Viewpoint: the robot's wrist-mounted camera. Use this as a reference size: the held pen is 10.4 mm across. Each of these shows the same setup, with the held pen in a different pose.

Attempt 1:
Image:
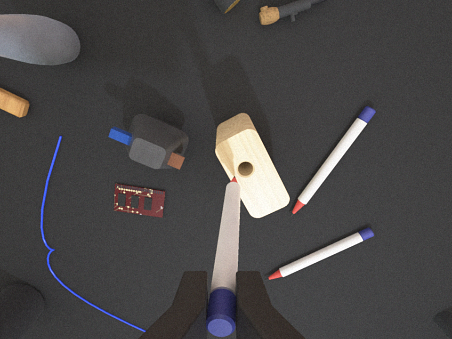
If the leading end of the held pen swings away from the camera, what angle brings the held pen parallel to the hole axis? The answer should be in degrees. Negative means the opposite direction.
-1
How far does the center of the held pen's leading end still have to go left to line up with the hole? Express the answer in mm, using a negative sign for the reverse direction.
-9
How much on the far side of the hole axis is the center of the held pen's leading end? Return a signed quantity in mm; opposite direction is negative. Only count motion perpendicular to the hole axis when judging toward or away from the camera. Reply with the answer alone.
5
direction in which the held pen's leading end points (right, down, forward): [0.08, -0.36, 0.93]
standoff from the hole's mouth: 0 mm

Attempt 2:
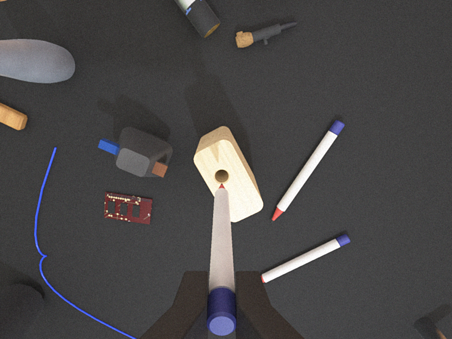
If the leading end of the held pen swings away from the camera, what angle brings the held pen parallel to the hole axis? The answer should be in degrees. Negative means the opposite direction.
0
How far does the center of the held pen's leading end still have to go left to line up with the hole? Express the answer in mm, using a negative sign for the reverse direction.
0
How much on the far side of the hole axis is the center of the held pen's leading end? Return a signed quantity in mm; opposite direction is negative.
0
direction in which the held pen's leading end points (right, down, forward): [0.00, -0.31, 0.95]
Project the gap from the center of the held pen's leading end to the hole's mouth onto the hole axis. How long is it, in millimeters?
Unclear at this size: about 2 to 27 mm. A closer look would settle it.

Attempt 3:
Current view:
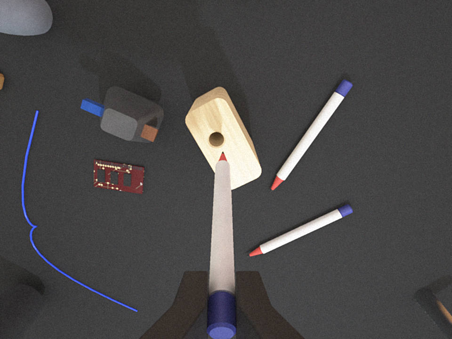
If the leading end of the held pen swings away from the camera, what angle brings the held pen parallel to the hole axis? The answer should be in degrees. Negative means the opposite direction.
8
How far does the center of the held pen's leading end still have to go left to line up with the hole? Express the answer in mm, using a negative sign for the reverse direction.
5
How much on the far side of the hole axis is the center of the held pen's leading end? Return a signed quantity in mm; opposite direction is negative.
6
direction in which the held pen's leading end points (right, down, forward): [0.01, -0.52, 0.86]
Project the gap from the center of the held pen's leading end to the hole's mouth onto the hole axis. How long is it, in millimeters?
Unclear at this size: about 0 to 19 mm. A closer look would settle it.

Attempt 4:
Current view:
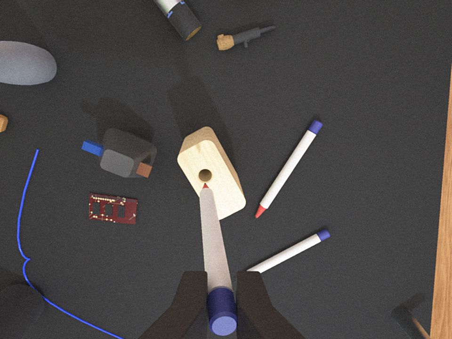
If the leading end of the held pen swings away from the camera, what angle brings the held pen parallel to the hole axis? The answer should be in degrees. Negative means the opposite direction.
0
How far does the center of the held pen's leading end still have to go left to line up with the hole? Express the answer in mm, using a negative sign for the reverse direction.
0
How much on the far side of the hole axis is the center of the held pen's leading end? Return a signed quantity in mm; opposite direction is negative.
-2
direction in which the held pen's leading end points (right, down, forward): [-0.10, -0.31, 0.94]
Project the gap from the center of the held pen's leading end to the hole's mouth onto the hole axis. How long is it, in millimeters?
Unclear at this size: about 9 to 34 mm. A closer look would settle it.

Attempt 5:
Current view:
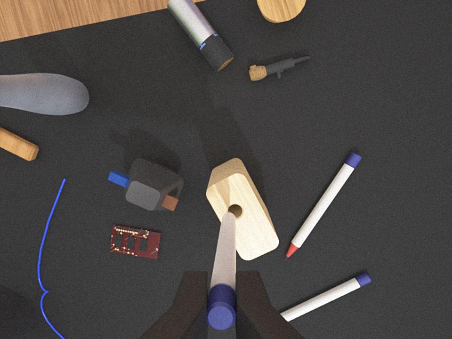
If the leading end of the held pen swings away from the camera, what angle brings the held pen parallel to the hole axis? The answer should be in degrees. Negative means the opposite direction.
-6
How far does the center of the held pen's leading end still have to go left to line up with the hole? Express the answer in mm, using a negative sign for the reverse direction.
-4
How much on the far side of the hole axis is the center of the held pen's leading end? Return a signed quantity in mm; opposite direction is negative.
0
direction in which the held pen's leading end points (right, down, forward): [0.05, -0.12, 0.99]
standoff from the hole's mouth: 0 mm

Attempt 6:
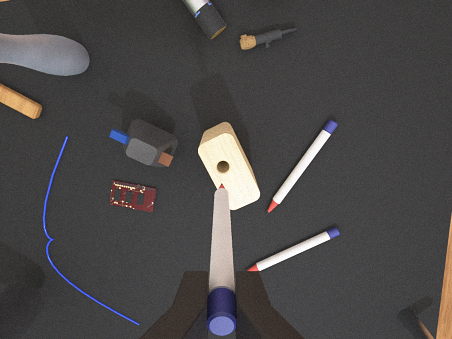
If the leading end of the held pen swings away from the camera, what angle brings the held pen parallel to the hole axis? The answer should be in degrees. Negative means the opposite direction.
0
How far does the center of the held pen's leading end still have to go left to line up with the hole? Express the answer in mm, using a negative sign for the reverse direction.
-1
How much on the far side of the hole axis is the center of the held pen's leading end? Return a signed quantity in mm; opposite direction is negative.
1
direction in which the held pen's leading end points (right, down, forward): [0.00, -0.31, 0.95]
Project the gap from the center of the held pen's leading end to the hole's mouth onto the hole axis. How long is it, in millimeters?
Unclear at this size: about 23 to 50 mm. A closer look would settle it.

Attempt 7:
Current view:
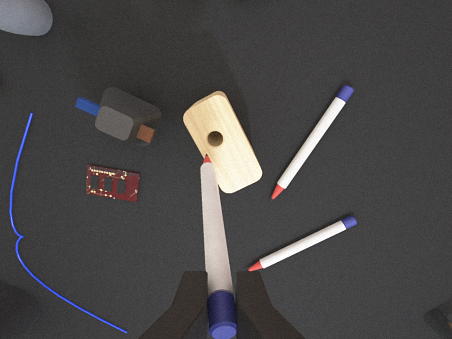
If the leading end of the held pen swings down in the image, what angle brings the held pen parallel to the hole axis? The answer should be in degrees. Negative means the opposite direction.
12
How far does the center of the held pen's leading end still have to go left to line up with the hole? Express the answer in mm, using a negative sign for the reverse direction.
-7
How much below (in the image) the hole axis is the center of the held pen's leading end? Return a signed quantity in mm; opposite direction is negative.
11
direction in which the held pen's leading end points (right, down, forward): [-0.09, -0.50, 0.86]
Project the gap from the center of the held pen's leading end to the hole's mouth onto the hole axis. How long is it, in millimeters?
Unclear from nearly end-on: about 0 to 9 mm. A look from the side would help.

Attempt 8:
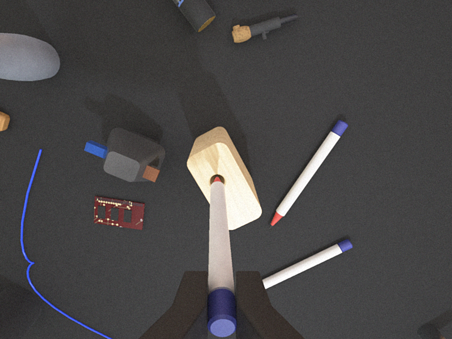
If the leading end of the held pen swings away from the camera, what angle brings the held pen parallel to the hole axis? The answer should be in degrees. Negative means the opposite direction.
2
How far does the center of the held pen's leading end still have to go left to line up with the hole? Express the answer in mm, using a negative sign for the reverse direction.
0
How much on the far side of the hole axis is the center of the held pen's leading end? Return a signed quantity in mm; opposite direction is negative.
-5
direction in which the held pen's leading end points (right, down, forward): [-0.03, -0.36, 0.93]
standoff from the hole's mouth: 1 mm
